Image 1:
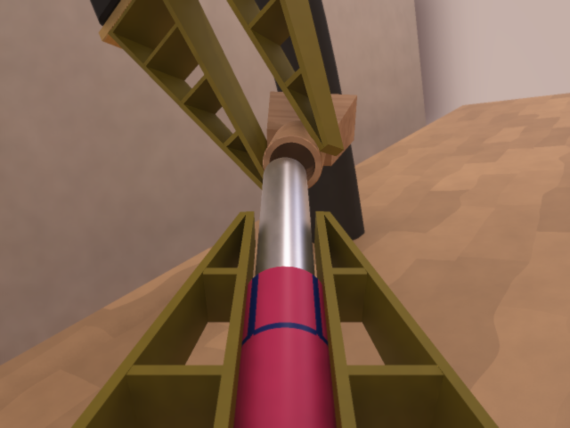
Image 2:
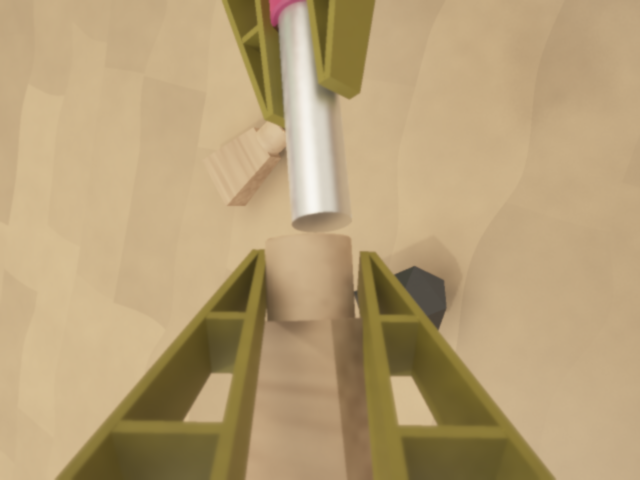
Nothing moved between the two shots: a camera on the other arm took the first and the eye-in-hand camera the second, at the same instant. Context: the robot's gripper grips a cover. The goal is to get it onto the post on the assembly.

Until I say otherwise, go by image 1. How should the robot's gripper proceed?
Tilt the cover's rear end 9° left and 6° closer to the camera, pivoting on its leading end. Shift the cover 2.2 mm left and 2.3 mm farther from the camera. Then push it straight on.
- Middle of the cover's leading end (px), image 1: x=292, y=164
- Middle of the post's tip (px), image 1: x=285, y=177
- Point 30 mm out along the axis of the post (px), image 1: x=285, y=136
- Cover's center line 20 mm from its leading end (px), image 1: x=300, y=144
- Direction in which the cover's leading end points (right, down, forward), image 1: [-0.15, 0.43, -0.89]
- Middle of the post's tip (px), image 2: x=321, y=222
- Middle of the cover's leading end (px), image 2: x=308, y=239
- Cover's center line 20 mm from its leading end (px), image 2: x=312, y=337
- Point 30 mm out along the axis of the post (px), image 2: x=334, y=369
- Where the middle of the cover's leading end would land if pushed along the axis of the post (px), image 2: x=307, y=223
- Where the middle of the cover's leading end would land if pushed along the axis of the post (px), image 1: x=292, y=170
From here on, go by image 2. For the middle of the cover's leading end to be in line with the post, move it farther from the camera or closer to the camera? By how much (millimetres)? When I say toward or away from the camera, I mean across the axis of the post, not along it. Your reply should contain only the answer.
0.2 mm farther
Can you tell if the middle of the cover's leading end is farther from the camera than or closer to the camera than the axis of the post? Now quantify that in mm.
0.2 mm closer
